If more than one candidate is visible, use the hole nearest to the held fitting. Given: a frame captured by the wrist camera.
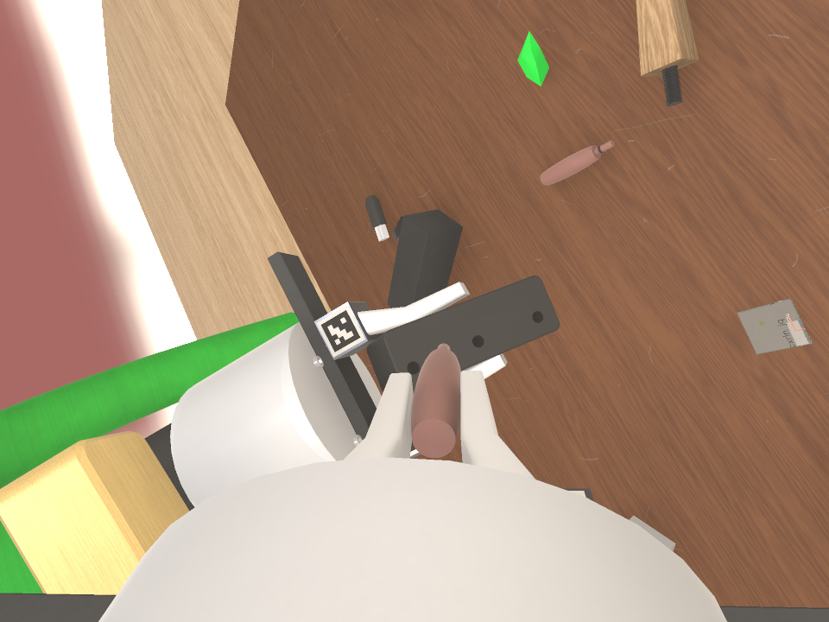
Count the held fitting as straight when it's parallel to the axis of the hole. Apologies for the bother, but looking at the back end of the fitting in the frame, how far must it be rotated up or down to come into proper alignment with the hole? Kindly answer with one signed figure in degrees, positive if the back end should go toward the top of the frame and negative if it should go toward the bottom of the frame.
+18°
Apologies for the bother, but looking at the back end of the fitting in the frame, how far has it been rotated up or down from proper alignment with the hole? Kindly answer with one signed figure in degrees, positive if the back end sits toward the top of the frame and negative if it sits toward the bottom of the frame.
-18°
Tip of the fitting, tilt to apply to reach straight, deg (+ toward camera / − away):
27°
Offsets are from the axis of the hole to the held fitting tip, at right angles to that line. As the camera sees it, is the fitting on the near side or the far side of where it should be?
the far side
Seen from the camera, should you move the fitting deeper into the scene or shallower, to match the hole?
Shallower
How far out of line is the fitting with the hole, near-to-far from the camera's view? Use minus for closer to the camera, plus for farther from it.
+8.1 mm
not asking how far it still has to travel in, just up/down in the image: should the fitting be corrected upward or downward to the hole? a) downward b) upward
a
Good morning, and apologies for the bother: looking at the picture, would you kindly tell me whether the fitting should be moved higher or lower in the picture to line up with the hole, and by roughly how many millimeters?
Lower, by 2.6 mm
